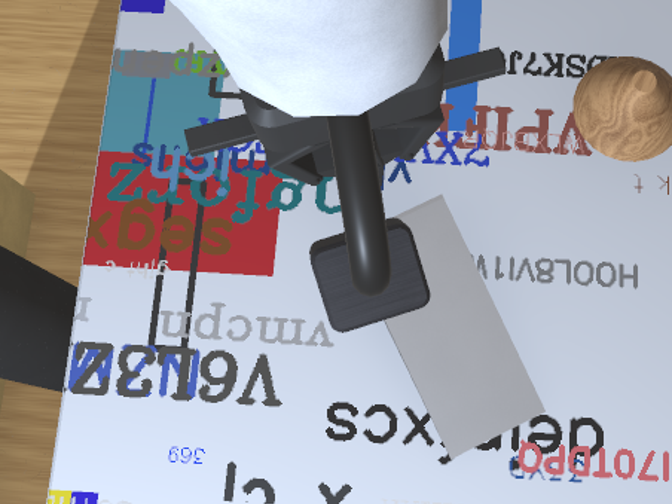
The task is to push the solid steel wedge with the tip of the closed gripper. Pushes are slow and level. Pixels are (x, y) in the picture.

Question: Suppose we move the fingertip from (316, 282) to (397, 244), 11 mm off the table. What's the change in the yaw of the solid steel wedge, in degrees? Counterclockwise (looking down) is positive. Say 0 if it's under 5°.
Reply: -25
